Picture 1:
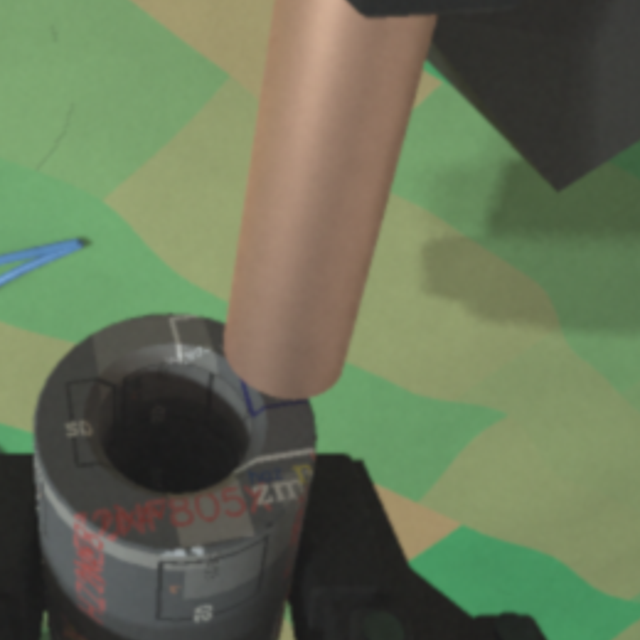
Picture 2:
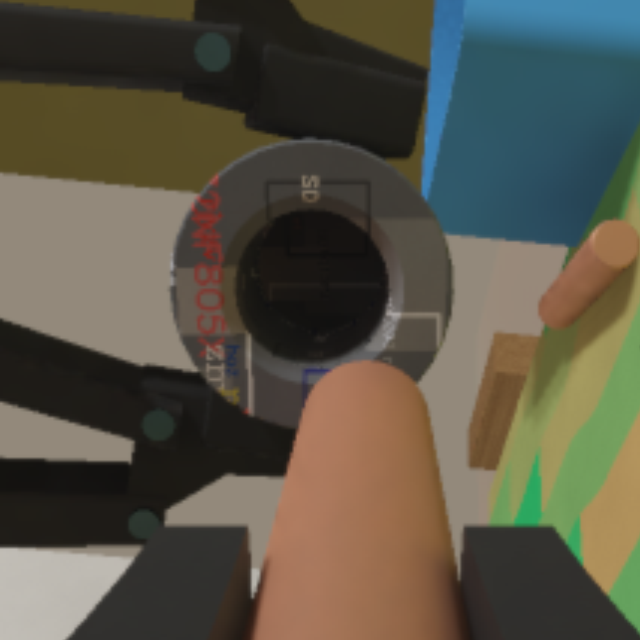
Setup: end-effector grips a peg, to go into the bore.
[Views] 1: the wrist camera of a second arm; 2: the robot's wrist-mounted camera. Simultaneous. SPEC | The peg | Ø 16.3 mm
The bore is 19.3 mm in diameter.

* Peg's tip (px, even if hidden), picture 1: (282, 352)
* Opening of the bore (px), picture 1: (175, 413)
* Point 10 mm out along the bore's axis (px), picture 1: (178, 356)
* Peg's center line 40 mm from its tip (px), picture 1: (335, 98)
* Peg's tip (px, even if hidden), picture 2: (366, 422)
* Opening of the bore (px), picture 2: (311, 291)
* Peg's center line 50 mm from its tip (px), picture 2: (359, 576)
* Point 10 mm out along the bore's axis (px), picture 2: (308, 301)
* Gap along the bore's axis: 0.4 mm
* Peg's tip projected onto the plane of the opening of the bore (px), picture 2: (366, 421)
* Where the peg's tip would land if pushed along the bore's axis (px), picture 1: (282, 354)

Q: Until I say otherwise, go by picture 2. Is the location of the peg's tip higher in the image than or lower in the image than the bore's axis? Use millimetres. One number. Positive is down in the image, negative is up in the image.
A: 16.3

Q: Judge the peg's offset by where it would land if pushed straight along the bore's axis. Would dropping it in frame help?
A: No

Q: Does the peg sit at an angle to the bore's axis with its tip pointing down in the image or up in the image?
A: Up

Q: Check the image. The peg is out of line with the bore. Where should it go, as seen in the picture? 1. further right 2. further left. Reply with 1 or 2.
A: 2

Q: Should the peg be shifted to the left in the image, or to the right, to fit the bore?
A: It should be shifted to the left.

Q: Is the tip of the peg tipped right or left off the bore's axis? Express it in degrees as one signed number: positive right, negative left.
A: 1.1

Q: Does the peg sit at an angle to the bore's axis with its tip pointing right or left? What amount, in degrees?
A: Right, 1.1°

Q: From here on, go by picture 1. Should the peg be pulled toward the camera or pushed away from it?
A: pulled

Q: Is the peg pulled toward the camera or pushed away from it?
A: pushed
